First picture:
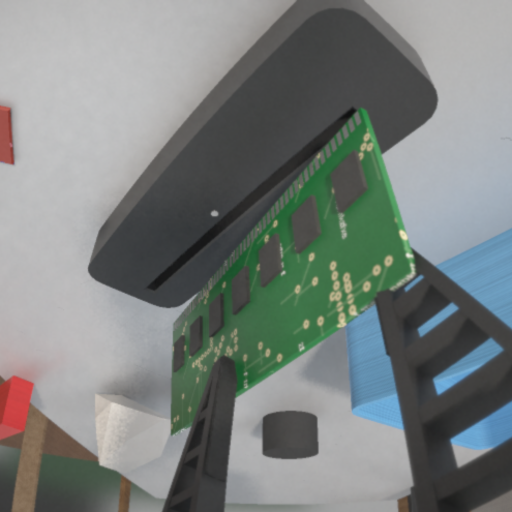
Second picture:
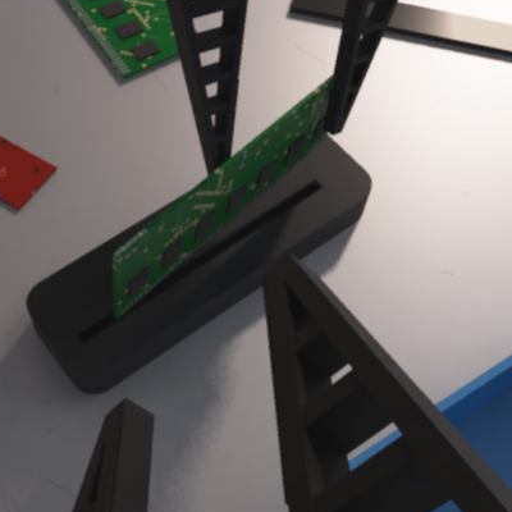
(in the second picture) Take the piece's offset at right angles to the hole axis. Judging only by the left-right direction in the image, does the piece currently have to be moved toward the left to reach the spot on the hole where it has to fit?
Yes
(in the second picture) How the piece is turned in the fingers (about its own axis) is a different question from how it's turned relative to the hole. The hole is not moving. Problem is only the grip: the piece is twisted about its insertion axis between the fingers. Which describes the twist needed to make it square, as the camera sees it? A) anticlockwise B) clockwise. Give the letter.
B
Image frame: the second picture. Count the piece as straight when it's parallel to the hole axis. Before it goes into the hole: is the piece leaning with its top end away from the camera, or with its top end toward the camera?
toward
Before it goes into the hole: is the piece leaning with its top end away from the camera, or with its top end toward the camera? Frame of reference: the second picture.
toward
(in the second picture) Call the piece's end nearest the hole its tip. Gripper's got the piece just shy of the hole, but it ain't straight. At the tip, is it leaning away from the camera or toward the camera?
Away
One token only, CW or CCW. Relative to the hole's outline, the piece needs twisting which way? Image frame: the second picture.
CW
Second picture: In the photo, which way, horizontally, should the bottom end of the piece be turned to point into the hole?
Right
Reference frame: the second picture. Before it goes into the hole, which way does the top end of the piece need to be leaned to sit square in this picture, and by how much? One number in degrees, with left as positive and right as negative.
4°
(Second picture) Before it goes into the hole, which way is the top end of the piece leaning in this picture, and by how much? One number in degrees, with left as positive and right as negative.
-4°
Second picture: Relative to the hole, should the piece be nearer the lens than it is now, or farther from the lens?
Nearer
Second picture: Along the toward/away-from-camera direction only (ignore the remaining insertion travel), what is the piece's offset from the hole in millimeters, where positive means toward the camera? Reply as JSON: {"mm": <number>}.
{"mm": -5}
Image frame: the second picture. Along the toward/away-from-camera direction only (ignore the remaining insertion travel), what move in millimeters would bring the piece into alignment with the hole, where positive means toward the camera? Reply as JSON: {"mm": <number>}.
{"mm": 5}
